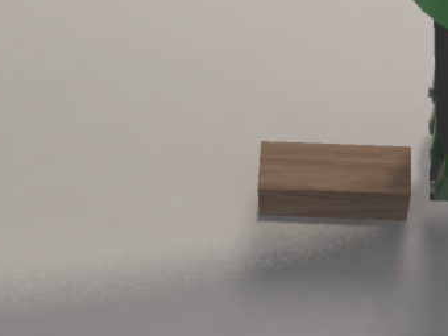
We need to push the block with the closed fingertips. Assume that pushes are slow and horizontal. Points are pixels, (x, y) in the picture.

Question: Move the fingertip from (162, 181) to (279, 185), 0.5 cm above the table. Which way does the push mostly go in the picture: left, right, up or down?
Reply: right

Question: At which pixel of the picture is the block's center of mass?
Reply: (334, 181)

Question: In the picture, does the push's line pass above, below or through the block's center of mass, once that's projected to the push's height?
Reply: Through it

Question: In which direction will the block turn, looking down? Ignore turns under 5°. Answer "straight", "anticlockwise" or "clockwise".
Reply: straight
